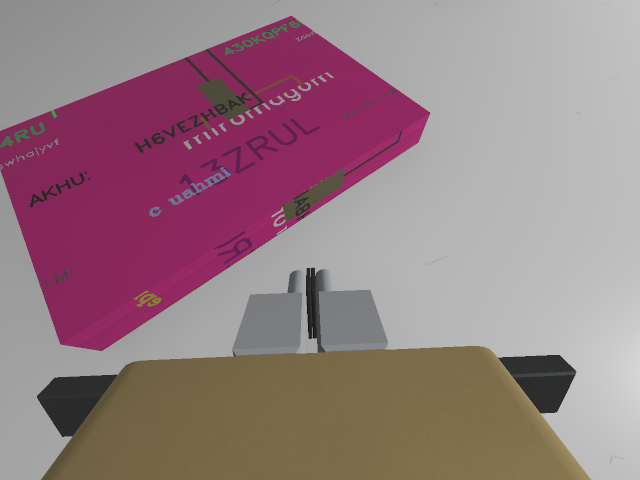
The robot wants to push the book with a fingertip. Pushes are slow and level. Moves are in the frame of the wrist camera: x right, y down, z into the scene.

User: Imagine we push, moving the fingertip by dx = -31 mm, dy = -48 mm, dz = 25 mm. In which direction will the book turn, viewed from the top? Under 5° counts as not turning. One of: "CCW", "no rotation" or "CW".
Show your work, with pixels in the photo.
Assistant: The push goes from [311, 291] to [249, 182].
In the photo, it goes mostly up.
The center of mass is at [221, 139].
The push's line passes through the center of mass.
Pushing up, through the center of mass, slides it with almost no turn.
Answer: no rotation

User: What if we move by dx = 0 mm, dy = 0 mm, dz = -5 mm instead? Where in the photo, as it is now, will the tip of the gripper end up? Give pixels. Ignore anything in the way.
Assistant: [311, 293]
